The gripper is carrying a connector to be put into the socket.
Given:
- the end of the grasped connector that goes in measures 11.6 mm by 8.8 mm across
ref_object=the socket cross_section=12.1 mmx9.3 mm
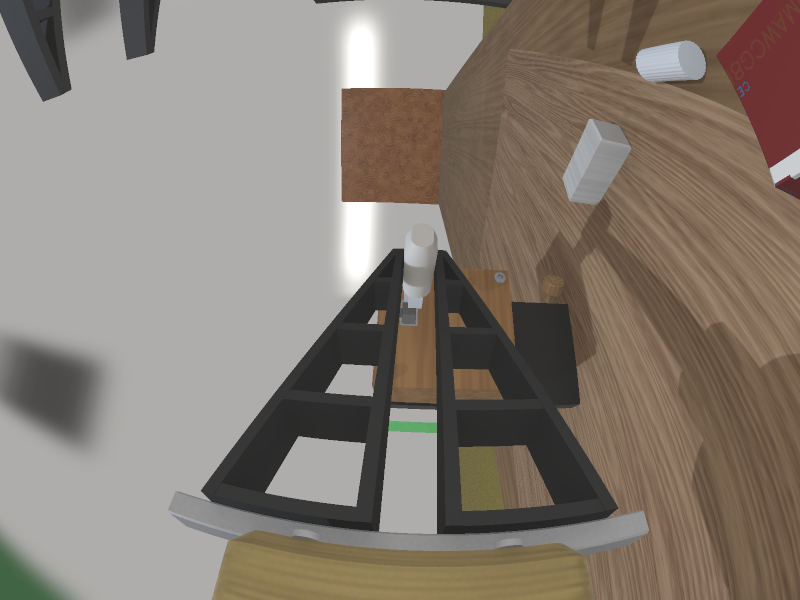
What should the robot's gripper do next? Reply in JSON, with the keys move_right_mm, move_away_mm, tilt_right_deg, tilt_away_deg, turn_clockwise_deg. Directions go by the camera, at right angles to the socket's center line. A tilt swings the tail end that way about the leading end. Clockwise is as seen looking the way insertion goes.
{"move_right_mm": -2.6, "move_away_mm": -4.5, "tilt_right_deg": -2, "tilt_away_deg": -3, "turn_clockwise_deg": 0}
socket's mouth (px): [409, 313]
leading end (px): [414, 298]
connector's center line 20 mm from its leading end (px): [417, 275]
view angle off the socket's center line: 25°
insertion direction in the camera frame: [-0.01, 0.46, 0.89]
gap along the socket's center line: 8.3 mm
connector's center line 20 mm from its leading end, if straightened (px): [416, 277]
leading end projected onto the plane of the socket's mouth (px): [414, 305]
